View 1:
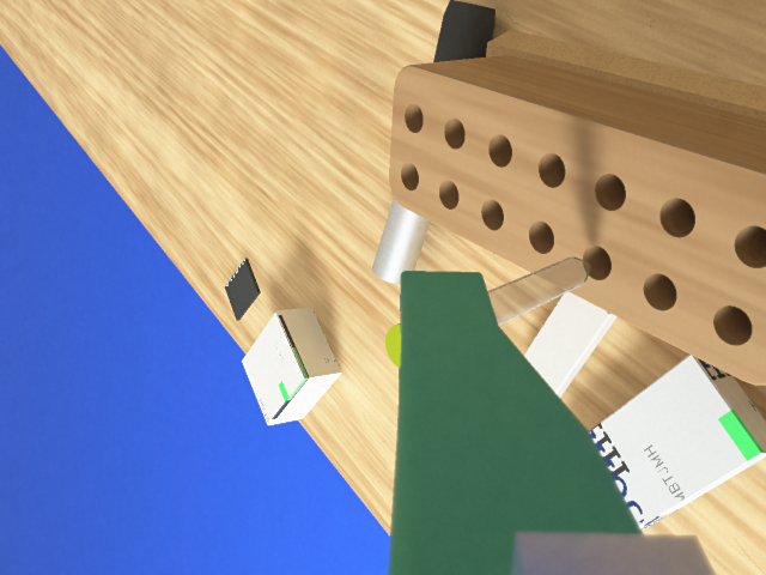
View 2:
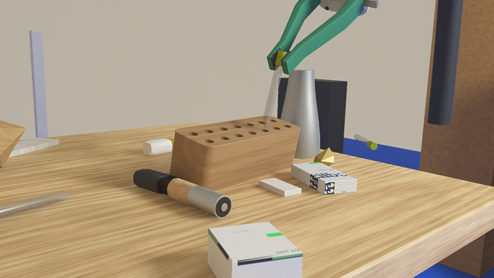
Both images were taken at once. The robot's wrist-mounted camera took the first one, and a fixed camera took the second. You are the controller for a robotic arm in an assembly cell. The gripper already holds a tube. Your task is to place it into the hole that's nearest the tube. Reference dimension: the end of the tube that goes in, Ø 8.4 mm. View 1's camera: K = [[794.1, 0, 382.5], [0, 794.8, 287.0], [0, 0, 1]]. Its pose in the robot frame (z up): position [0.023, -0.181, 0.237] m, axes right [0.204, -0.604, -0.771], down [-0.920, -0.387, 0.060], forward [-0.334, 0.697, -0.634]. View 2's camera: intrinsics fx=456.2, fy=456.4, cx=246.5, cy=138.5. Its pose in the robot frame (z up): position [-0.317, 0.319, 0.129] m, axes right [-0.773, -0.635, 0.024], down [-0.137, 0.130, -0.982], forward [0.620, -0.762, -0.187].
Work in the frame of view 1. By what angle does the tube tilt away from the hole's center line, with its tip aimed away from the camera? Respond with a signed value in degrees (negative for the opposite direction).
12
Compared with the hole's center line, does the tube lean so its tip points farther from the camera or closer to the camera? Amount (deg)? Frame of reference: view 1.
farther, 12 degrees
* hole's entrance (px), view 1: (596, 263)
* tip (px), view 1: (587, 266)
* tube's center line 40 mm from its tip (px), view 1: (508, 301)
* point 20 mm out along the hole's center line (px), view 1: (548, 279)
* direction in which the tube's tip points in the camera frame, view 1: [0.66, -0.23, 0.72]
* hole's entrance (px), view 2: (264, 130)
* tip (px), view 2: (264, 126)
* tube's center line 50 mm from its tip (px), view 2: (276, 80)
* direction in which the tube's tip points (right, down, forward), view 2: [-0.23, 0.97, 0.10]
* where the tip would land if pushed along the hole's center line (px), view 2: (264, 130)
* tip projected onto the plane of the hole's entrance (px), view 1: (596, 262)
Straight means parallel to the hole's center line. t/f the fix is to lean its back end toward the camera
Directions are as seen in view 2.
true
